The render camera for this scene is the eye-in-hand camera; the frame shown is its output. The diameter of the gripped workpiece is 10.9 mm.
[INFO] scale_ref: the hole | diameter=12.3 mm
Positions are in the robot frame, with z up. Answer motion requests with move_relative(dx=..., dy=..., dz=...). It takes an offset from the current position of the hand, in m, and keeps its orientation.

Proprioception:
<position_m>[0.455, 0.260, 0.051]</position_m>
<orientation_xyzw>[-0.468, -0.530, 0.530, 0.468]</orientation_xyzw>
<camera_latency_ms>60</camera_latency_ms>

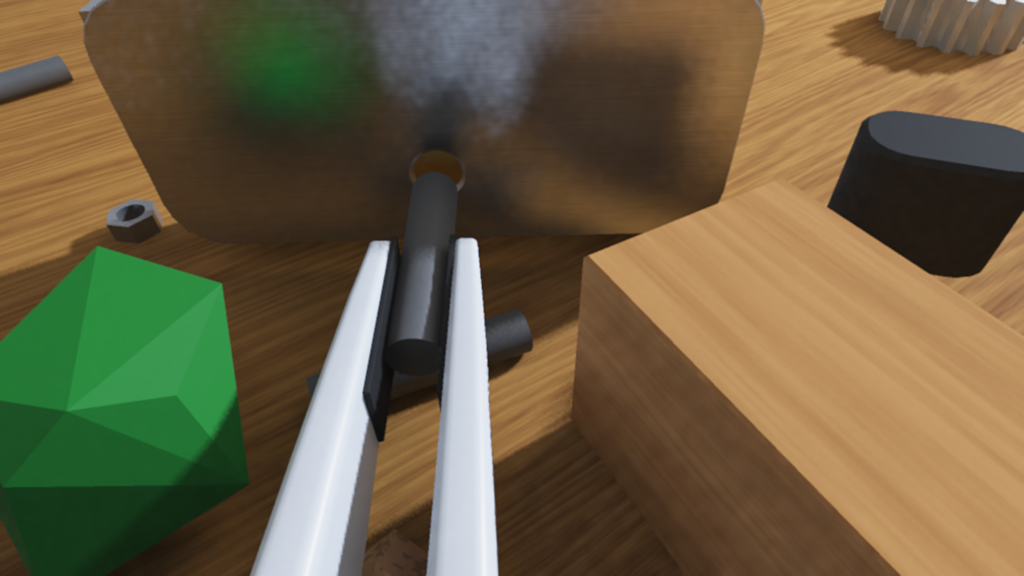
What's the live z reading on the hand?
0.051 m
